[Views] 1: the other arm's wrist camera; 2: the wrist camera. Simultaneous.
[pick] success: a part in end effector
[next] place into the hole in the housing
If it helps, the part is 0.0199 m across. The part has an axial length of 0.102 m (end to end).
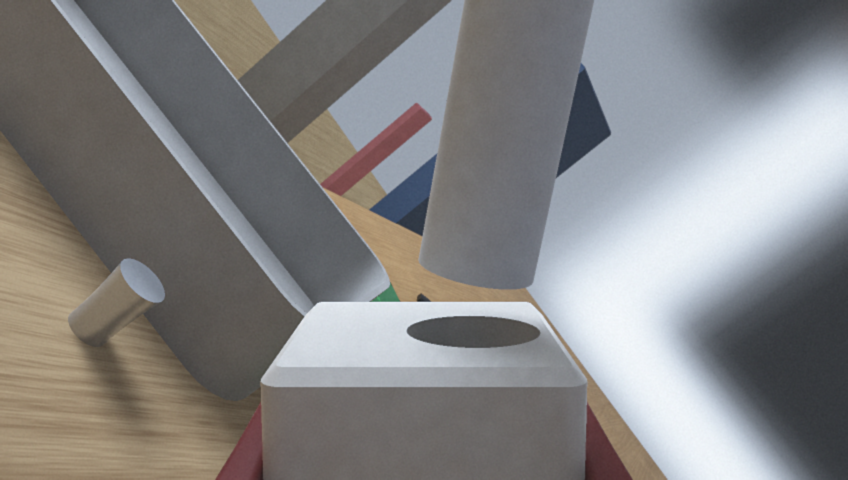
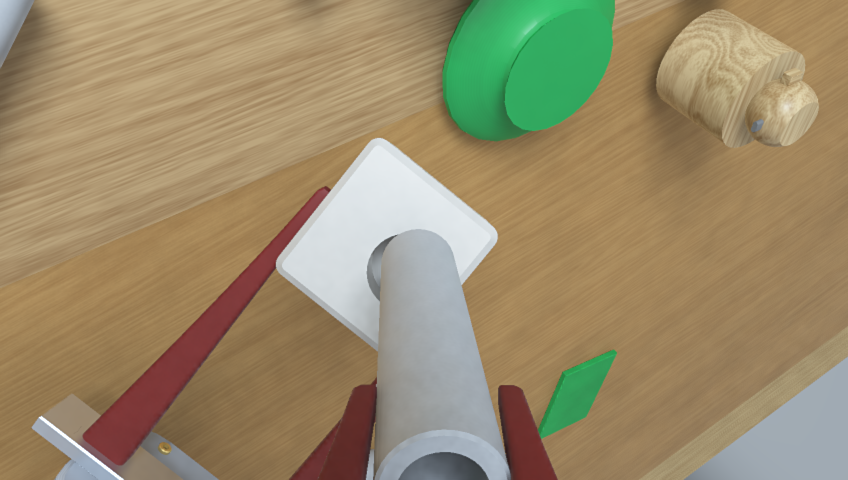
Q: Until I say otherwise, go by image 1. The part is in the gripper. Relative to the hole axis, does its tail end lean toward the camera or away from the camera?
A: toward

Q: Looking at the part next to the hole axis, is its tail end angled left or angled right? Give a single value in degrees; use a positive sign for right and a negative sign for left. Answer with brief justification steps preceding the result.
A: Tip at (475, 269)
30 mm back along its center line: (510, 93)
If it were straight, that would be at (477, 90)
The difference has a component of 32.7 px right
At about 6.13 px/mm, that's 32.7 / 6.13 = 5.3 mm
Its tail end leans asin(5.3 / 30) = 10° that way, so its tip points left
Final answer: 10

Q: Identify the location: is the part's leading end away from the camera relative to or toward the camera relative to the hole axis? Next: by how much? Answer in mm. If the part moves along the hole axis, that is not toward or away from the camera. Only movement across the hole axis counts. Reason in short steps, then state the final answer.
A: Tip at (475, 269), hole at (473, 330)
Gap along the axis ≈ 9.4 mm
Pushed straight in, it lands at (475, 323)
Its miss has a component of 7.1 px away from the camera
Scale that way ≈ 1.39 px/mm
Offset = 7.1 / 1.39 = 5.1 mm
Final answer: away, 5.1 mm
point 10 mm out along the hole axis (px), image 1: (473, 270)
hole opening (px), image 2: (405, 272)
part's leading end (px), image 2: (418, 264)
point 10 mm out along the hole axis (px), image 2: (404, 277)
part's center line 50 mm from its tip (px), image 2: (426, 340)
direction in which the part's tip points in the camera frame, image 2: [-0.04, -0.29, 0.96]
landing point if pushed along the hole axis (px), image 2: (418, 260)

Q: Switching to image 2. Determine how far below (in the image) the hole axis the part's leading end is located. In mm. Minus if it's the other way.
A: -3.5

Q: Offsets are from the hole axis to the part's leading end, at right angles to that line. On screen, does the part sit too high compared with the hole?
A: Yes

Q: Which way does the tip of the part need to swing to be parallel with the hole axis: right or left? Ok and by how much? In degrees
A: right, 3°

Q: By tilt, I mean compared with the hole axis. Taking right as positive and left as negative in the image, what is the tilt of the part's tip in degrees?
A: -3°

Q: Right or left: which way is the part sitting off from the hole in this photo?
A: right

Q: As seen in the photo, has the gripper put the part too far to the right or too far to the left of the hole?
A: It has put it too far to the right.
